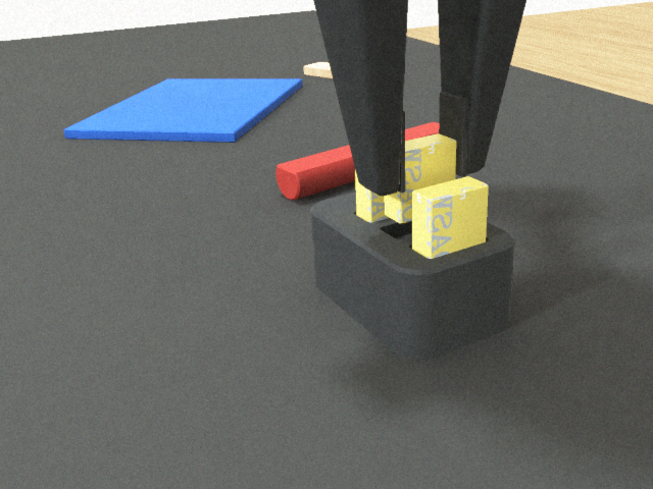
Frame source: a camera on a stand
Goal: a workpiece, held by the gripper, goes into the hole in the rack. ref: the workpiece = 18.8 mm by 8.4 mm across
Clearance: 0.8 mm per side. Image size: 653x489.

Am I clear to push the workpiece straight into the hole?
Yes. It's lined up and straight, so guide it straight in.
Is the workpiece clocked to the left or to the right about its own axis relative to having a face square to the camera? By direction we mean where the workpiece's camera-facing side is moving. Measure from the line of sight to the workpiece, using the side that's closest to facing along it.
Right
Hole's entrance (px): [417, 225]
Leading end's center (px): [419, 212]
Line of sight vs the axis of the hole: 66°
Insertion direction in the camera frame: [0.05, 0.90, 0.42]
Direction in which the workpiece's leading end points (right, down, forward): [0.05, 0.90, 0.43]
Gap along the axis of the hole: 3.9 mm
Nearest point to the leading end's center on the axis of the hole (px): [417, 212]
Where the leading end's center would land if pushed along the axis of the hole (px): [419, 225]
